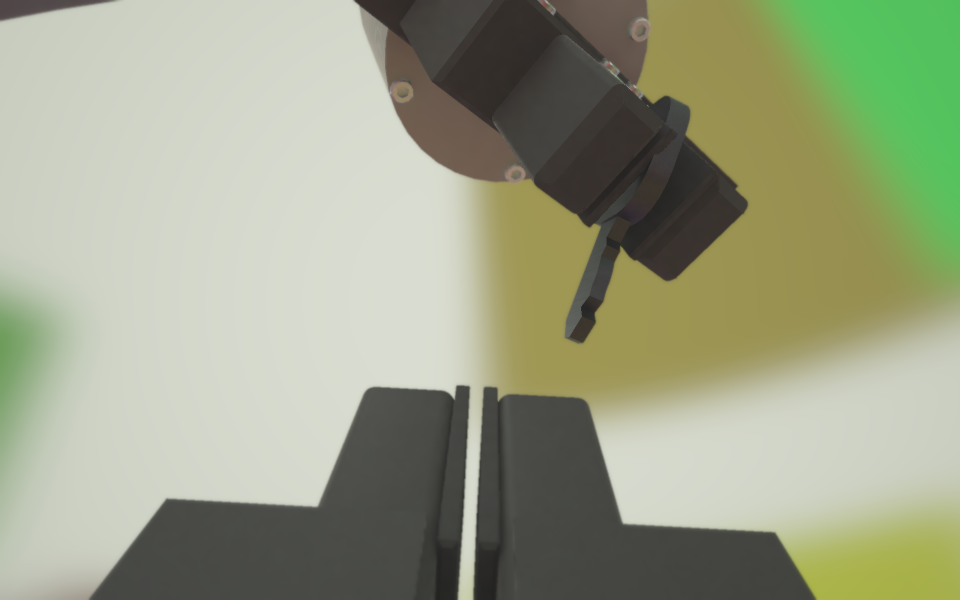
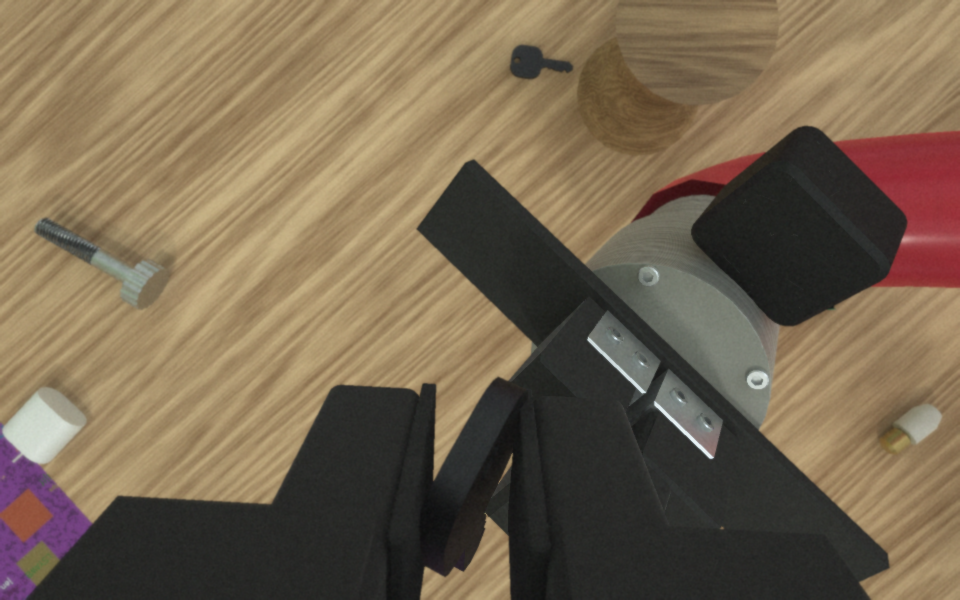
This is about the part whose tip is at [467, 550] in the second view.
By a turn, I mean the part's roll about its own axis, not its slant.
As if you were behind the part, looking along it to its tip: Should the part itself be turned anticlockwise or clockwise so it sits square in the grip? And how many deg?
anticlockwise, 24°
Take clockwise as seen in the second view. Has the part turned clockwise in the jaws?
yes
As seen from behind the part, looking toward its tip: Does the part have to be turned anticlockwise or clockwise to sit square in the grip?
anticlockwise
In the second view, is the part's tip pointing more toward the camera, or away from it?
away
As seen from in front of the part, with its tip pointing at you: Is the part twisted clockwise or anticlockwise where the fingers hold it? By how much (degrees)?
anticlockwise, 24°
